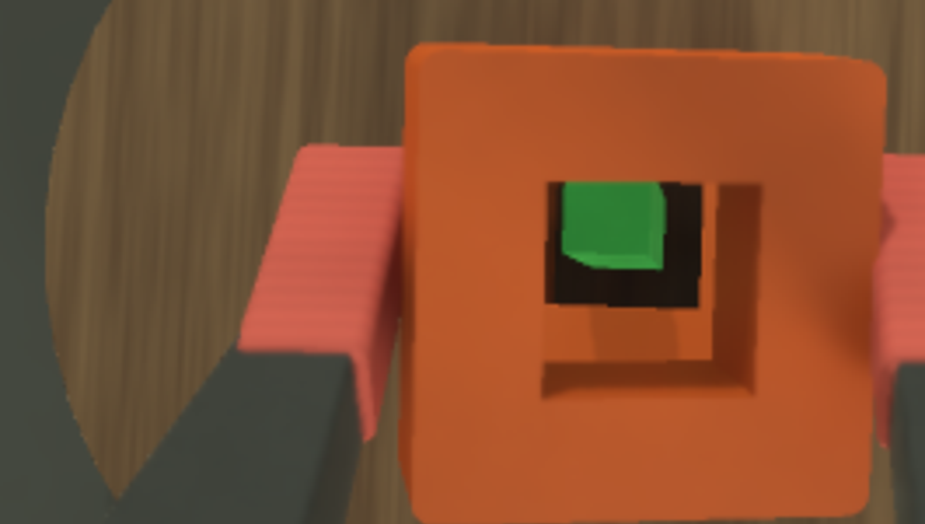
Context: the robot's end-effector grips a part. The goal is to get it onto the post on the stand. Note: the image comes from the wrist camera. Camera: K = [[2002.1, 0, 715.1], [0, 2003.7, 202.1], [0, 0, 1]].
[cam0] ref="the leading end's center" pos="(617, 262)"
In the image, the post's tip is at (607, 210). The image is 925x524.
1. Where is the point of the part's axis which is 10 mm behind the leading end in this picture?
(644, 284)
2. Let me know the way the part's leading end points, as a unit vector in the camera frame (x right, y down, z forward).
[-0.22, -0.11, 0.97]
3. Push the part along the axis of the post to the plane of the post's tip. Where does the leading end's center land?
(623, 266)
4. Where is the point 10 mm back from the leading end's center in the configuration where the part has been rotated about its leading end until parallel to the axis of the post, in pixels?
(610, 258)
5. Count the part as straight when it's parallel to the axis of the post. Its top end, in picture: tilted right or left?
right
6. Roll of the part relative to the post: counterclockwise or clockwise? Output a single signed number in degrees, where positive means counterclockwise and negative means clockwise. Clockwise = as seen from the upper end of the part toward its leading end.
1
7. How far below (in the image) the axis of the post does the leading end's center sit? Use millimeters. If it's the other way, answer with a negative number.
4.1
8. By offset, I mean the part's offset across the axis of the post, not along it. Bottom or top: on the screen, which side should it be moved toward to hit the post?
top
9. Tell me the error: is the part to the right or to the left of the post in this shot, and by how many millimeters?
To the right, 1.2 millimeters
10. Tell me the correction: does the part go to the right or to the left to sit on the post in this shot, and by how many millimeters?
To the left, 1.2 millimeters
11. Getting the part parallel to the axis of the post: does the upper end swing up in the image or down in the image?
up
